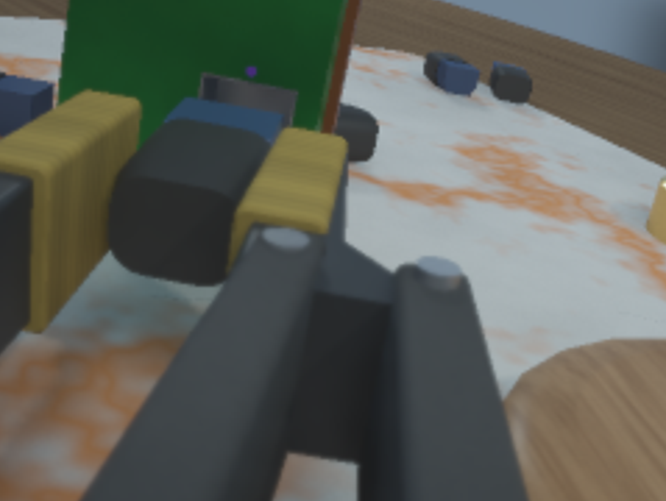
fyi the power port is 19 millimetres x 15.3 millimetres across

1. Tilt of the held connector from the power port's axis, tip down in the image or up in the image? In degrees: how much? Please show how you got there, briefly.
Tip at (229, 142)
30 mm back along its center line: (192, 203)
If it were straight, that would be at (190, 193)
The difference has a component of 9.9 px down in the image
At about 6.34 px/mm, that's 9.9 / 6.34 = 1.6 mm
Its tail end leans asin(1.6 / 30) = 3° that way, so its tip points up in the image
Answer: Up, 3°

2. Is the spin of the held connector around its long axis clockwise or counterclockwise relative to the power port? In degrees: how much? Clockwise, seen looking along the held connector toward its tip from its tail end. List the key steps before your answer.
Across its tip, its midline runs from (182, 133) to (277, 151)
Matched to the power port, that would run from (182, 133) to (277, 152)
So it's rolled about 1° counterclockwise
Answer: Counterclockwise, 1°
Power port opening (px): (243, 120)
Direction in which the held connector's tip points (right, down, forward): [-0.03, -0.38, 0.92]
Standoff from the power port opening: 18.1 mm
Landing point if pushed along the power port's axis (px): (247, 120)
